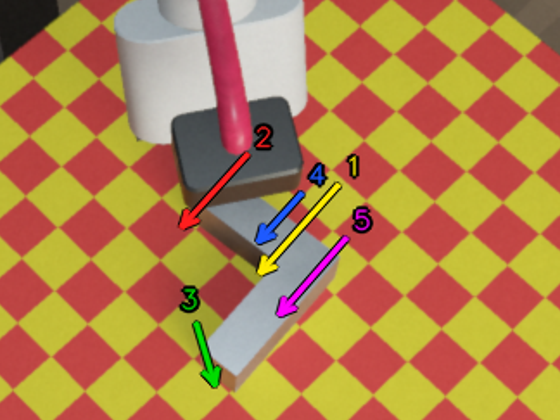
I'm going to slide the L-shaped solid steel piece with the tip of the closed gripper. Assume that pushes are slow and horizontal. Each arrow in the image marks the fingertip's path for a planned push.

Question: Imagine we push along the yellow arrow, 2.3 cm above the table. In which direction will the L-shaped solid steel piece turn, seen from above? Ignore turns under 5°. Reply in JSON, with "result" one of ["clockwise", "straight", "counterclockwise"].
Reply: {"result": "straight"}
